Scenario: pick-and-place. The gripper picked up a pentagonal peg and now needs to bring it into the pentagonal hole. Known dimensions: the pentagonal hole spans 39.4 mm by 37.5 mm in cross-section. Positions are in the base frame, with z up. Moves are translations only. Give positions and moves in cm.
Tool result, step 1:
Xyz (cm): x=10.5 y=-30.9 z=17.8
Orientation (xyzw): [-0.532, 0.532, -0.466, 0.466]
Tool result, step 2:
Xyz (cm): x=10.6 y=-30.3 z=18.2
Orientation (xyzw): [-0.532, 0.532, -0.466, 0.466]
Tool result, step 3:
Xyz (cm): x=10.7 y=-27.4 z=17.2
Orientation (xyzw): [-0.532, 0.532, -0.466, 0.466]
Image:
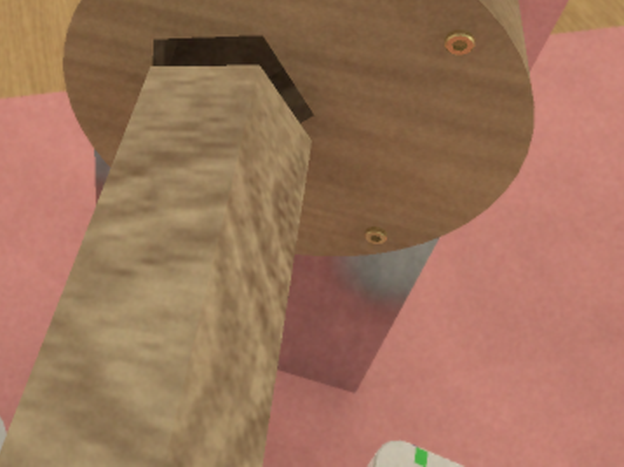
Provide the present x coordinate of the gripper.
10.7 cm
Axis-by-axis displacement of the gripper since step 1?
x=0.2 y=3.5 z=-0.6
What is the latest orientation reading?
[-0.532, 0.532, -0.466, 0.466]
